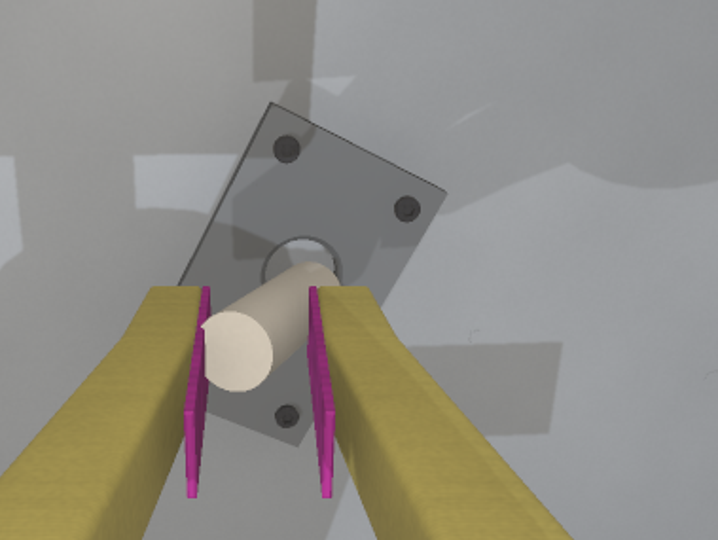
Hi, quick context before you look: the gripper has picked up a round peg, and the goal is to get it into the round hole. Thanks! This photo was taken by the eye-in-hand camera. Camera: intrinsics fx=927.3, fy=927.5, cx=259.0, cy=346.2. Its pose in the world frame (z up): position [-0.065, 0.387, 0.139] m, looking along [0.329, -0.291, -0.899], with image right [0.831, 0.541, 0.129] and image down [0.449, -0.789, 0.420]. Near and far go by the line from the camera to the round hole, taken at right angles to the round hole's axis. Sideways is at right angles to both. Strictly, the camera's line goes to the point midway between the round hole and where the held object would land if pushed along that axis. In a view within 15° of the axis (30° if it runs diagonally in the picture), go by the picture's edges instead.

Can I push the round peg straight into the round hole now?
Not yet. Tilt the round peg's tail end 19 degrees to the right and 20 degrees further from the camera, pivoting on its tip. Then slide it straight in.
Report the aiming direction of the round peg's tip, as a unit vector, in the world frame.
[0.45, 0.11, -0.89]
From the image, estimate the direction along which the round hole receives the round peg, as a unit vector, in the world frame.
[0.00, 0.00, -1.00]
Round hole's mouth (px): (301, 276)
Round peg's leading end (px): (310, 293)
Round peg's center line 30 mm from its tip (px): (252, 337)
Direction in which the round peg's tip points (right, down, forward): [0.32, -0.26, 0.91]
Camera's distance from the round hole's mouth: 16.7 cm
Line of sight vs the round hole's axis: 23 degrees
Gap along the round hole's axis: 7.9 mm
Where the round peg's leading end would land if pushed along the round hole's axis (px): (302, 277)
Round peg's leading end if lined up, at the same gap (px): (309, 292)
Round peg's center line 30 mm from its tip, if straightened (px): (347, 371)
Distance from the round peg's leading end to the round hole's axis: 0.3 mm
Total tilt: 28 degrees
